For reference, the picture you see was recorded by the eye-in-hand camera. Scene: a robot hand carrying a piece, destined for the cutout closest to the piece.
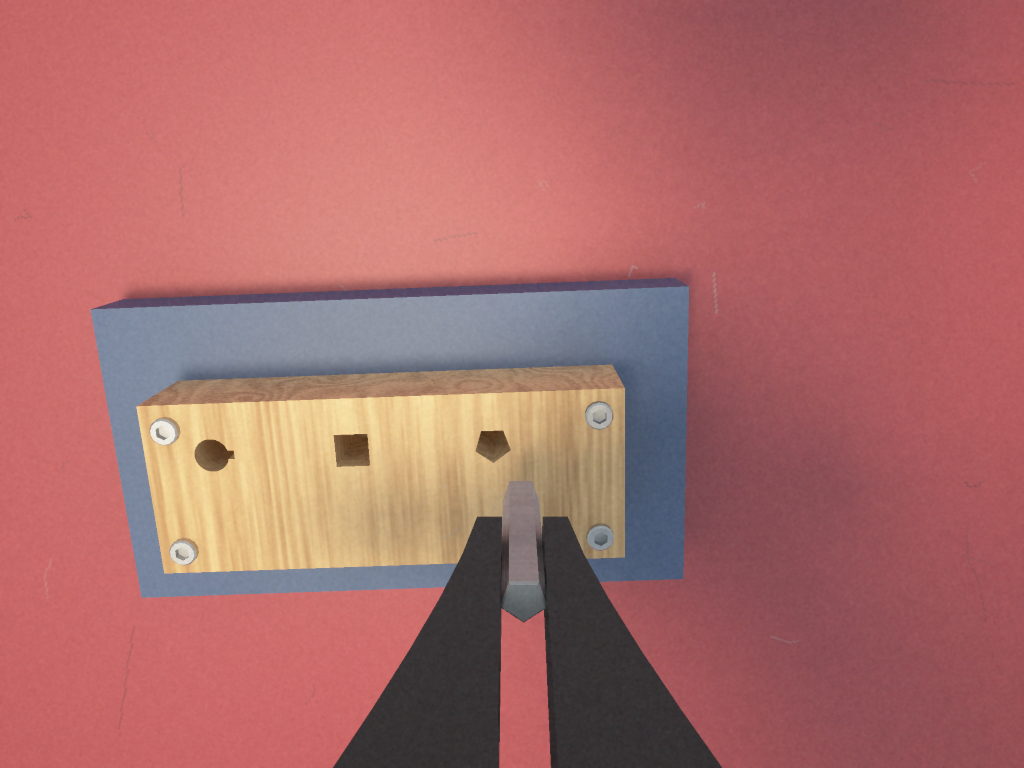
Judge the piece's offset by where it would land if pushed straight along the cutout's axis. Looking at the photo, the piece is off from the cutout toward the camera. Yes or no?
No
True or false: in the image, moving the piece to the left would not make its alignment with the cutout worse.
True
